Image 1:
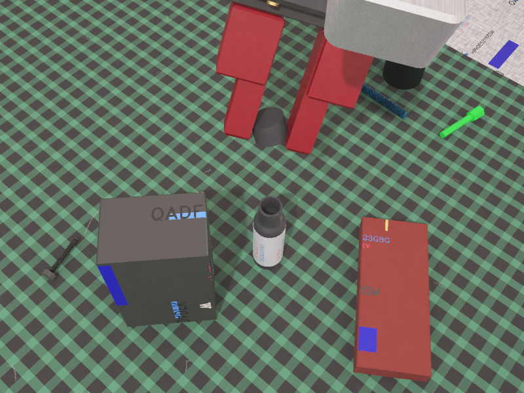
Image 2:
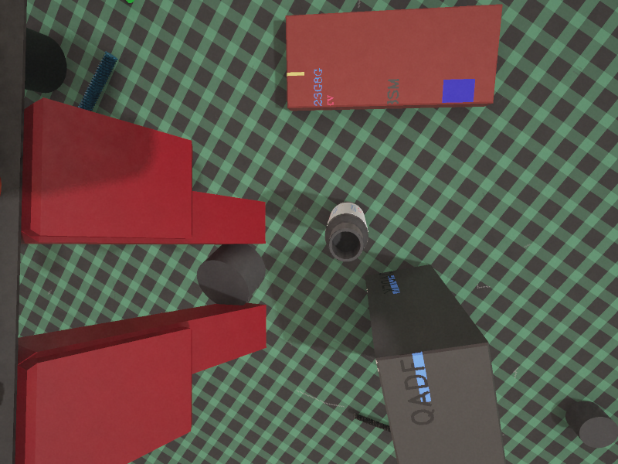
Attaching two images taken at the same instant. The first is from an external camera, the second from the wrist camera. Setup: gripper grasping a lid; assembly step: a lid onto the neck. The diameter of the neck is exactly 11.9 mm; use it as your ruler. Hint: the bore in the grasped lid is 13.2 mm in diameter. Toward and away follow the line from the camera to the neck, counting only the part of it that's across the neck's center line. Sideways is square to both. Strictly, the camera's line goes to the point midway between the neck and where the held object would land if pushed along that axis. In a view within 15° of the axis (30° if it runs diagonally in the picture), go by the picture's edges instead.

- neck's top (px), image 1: (270,206)
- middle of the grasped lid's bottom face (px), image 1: (271,136)
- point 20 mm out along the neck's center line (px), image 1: (271,183)
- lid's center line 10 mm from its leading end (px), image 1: (267,120)
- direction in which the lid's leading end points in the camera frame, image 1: [0.24, 0.72, 0.65]
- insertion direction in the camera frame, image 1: [-0.02, 0.54, 0.84]
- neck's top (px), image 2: (345,245)
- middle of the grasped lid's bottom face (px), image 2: (241,263)
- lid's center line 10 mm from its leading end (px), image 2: (225,282)
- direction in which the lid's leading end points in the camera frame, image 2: [0.33, -0.47, 0.82]
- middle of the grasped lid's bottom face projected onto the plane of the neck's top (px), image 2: (251,253)
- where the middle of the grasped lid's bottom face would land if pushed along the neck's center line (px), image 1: (271,150)
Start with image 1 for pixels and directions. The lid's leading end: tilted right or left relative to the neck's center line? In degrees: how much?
right, 16 degrees
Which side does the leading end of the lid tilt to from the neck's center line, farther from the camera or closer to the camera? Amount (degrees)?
closer, 15 degrees
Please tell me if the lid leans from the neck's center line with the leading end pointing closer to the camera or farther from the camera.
closer
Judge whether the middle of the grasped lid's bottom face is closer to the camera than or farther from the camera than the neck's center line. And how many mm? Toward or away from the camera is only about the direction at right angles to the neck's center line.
farther, 33 mm
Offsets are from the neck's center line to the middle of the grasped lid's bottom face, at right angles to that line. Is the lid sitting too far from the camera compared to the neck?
Yes
